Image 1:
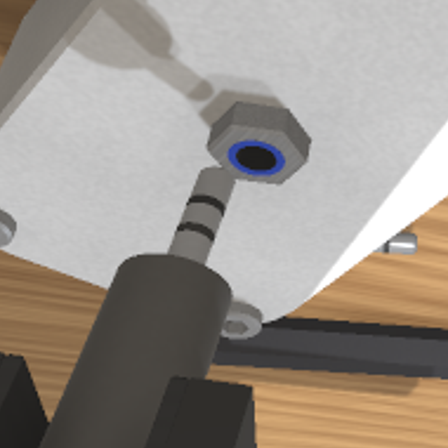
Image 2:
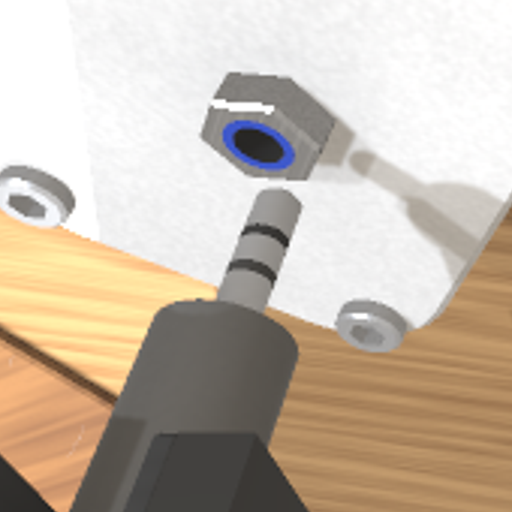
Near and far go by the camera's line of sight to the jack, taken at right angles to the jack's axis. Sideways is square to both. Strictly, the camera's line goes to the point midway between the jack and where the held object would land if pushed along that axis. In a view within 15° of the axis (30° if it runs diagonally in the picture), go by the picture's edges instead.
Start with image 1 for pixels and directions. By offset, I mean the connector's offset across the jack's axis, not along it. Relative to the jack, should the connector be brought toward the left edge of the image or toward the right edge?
It should be brought toward the right edge.
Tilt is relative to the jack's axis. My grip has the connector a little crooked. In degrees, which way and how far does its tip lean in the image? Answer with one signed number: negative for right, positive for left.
-5°
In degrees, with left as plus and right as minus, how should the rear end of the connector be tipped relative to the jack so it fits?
-5°
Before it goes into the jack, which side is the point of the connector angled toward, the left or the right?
It's angled toward the right.
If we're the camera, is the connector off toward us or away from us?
toward us
